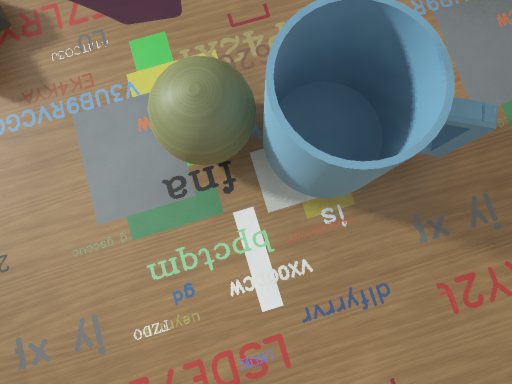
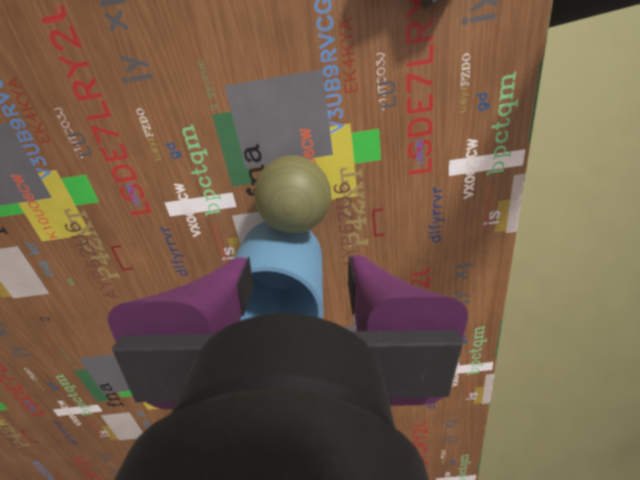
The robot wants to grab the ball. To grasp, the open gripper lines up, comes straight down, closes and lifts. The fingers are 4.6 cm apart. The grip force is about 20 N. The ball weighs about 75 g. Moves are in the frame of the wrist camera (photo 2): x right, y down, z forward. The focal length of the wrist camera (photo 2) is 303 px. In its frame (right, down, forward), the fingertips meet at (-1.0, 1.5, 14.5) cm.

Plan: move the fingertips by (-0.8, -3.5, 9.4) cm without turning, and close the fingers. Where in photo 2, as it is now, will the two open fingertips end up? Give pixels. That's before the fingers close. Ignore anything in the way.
(268, 214) and (326, 213)

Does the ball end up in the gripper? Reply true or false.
false

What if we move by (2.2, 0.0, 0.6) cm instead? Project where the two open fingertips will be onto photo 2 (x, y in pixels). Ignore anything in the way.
(298, 270) and (391, 268)

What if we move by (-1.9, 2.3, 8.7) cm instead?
(252, 290) and (312, 289)

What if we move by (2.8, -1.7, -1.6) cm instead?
(308, 235) and (416, 233)

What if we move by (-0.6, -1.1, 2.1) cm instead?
(249, 246) and (334, 245)
